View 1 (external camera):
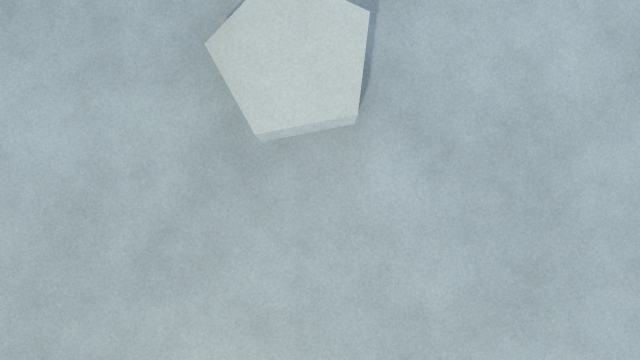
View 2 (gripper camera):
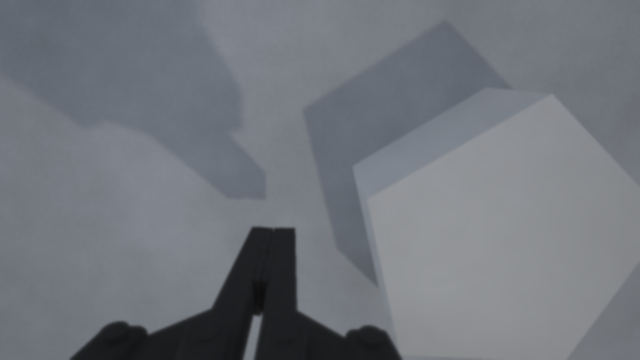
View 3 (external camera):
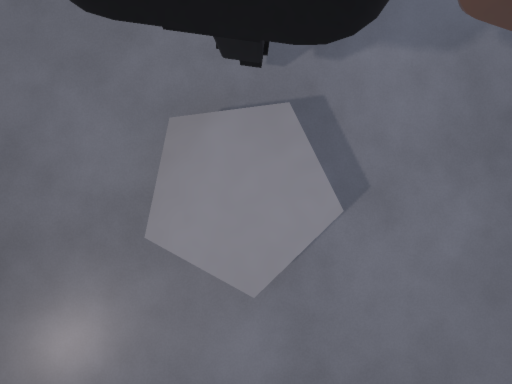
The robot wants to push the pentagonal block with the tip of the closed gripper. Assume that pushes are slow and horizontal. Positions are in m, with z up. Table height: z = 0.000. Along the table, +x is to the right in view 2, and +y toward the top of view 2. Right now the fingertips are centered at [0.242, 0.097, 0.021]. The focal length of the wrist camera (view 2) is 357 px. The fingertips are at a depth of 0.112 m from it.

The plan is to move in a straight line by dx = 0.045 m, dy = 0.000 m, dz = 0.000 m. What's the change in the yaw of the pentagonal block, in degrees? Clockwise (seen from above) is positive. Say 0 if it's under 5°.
0

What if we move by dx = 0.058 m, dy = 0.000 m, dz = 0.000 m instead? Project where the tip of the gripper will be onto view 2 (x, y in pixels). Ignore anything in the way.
[458, 240]

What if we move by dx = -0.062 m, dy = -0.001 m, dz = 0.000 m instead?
[73, 248]

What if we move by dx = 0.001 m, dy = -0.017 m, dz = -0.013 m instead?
[280, 267]

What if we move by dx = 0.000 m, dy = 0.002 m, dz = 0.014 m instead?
[268, 260]
